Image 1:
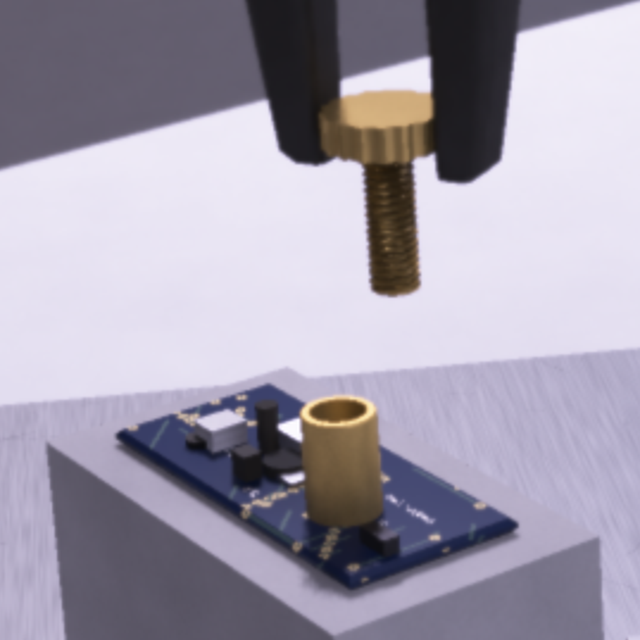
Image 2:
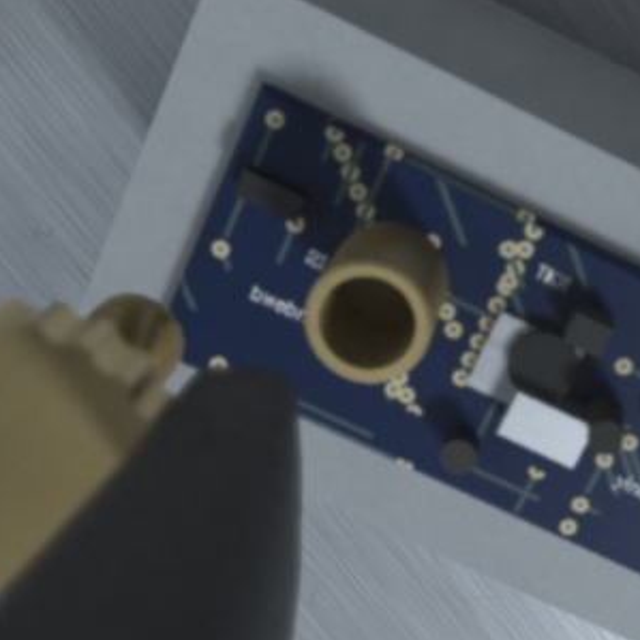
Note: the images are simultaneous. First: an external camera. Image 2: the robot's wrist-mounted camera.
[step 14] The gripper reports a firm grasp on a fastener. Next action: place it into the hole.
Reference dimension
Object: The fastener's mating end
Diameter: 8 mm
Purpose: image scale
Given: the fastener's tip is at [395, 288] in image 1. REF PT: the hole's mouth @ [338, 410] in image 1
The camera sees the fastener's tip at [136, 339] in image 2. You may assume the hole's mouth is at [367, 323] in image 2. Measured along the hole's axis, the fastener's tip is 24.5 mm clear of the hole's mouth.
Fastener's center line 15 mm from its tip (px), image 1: [389, 192]
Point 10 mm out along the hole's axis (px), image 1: [334, 351]
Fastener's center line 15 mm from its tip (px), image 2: [78, 399]
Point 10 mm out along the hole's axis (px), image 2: [351, 354]
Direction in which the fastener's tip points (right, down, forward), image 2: [0.02, -0.37, 0.93]
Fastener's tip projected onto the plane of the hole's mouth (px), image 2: [208, 265]
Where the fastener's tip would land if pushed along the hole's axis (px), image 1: [404, 439]
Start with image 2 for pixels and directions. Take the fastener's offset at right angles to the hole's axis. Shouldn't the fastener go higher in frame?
No
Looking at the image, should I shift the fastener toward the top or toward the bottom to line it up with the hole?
Shift it toward the bottom of the image.
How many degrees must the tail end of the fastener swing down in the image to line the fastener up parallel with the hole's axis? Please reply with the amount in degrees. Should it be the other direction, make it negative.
0
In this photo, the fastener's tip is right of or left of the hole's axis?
Left
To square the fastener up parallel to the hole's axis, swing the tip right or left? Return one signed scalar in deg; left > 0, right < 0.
0
